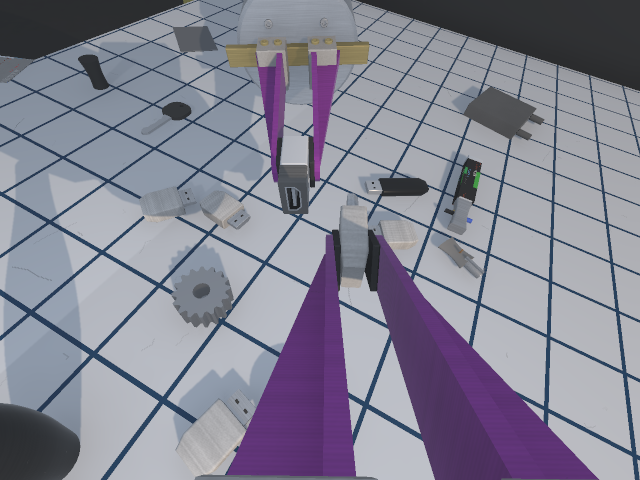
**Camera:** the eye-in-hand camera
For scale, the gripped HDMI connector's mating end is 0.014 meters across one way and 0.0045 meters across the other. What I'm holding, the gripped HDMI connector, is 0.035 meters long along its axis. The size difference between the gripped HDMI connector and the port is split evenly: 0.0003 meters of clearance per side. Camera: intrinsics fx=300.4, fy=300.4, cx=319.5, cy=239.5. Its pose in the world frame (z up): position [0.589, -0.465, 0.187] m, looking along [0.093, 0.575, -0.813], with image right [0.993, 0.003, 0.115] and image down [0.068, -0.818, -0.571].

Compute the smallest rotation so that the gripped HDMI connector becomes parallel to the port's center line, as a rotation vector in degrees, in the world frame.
[2, 0, 3]
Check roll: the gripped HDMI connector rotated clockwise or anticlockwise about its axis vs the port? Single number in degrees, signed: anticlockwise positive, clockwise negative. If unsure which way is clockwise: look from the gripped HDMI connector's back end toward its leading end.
0
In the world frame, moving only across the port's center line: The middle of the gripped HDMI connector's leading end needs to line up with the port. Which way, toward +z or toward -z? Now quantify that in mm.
-z, 5.5 mm
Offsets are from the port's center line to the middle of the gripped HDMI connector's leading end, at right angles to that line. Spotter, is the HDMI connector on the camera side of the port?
Yes
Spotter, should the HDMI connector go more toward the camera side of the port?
No
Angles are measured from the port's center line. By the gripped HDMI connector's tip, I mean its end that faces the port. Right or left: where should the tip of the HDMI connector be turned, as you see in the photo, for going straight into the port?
left
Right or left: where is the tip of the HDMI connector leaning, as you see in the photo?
right
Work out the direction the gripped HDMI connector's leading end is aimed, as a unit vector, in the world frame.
[0.05, 1.00, 0.02]
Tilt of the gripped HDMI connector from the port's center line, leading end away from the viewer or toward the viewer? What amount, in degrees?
Away, 2 degrees
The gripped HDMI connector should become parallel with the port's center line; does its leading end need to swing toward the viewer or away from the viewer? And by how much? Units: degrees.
Toward, 2 degrees
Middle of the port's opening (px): [294, 199]
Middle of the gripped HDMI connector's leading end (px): [351, 204]
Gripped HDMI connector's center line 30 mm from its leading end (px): [352, 266]
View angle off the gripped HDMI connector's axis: 49 degrees
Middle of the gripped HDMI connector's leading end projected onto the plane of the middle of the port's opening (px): [351, 195]
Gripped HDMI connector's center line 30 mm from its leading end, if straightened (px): [355, 268]
